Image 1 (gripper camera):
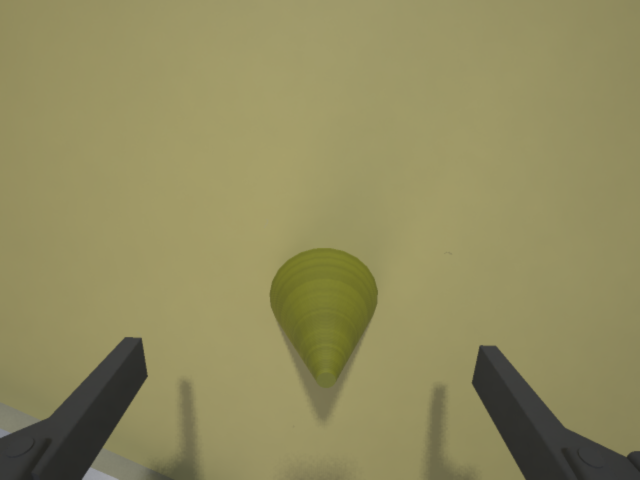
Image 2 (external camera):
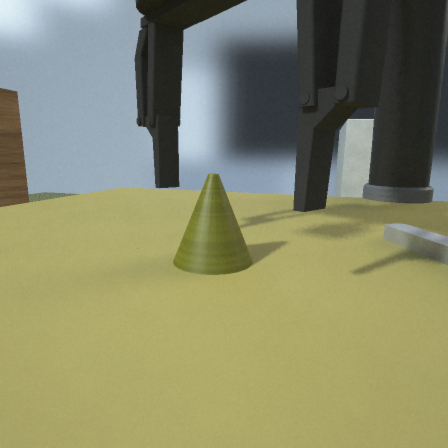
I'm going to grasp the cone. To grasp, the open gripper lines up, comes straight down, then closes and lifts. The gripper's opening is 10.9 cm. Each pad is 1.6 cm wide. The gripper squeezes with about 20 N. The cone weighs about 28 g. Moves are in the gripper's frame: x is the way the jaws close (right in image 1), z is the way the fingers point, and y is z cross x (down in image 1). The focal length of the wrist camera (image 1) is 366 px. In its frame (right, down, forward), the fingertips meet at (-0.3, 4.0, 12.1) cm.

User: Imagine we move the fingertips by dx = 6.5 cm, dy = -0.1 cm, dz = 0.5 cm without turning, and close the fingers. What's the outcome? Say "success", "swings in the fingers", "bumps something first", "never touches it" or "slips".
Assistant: bumps something first
